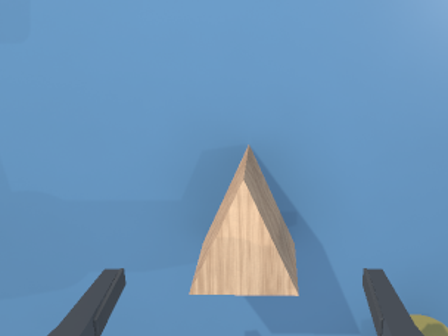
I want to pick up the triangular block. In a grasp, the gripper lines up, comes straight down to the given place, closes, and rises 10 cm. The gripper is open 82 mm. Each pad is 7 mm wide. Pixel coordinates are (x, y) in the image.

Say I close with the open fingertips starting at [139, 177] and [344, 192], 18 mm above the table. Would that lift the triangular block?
Yes.
